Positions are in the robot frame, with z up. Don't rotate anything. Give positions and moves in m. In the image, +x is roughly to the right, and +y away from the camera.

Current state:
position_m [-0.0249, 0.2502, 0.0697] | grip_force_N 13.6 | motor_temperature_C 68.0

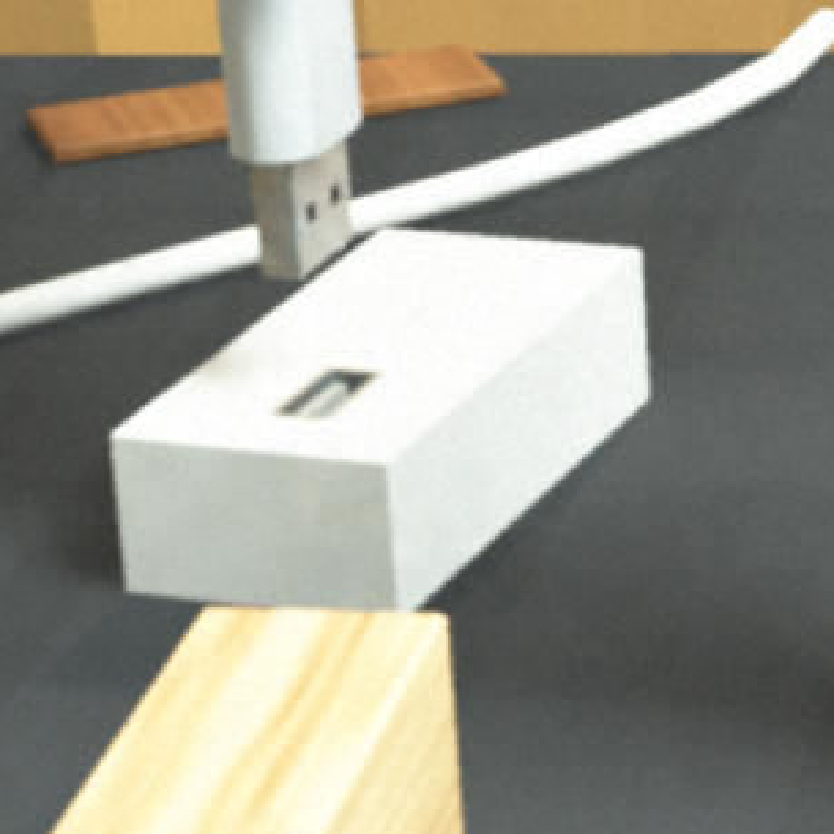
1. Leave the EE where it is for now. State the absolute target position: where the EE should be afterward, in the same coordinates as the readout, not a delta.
[-0.0249, 0.2502, 0.0697]

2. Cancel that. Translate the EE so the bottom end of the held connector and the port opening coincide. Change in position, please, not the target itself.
[0.0008, -0.0004, -0.0141]
